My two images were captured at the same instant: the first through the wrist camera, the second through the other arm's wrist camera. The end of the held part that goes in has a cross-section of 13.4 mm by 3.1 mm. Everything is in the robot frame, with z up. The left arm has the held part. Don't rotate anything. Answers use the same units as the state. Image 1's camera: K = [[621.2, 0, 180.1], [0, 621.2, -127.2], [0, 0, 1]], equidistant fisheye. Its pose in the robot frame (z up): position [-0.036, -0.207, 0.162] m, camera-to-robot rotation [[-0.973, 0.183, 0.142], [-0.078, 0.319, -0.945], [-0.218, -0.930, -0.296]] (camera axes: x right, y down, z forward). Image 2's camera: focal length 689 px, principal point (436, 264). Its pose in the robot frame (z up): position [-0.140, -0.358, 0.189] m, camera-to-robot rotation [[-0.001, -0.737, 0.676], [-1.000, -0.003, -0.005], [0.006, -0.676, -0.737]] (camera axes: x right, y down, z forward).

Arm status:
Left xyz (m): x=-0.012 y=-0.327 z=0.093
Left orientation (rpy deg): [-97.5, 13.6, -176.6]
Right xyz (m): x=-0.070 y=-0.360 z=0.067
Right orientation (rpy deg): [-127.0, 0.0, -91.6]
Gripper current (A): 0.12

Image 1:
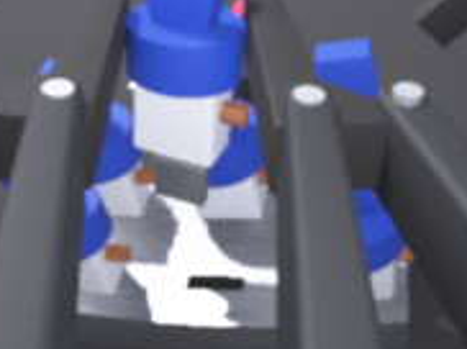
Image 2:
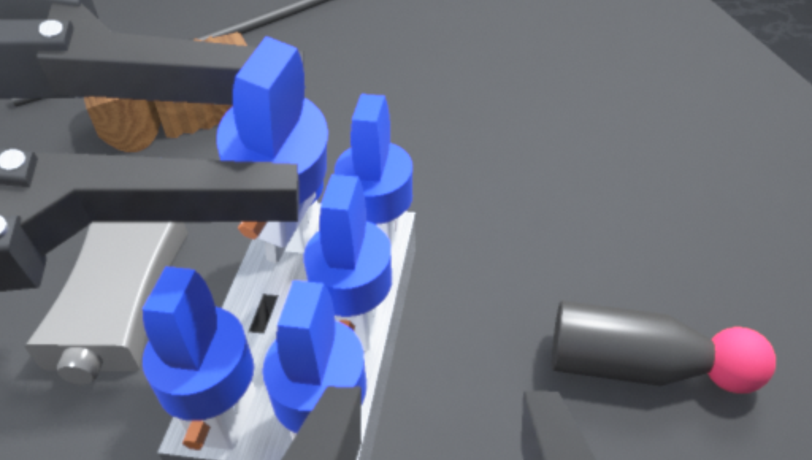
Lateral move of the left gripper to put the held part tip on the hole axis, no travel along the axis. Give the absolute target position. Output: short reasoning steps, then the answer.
Now at x=-0.012 y=-0.327 z=0.093
Move by x=-0.004 y=0.009 z=0.000
x: -0.012 - 0.004 = -0.016
y: -0.327 + 0.009 = -0.318
z: 0.093 + 0.000 = 0.093
Answer: x=-0.016 y=-0.318 z=0.093
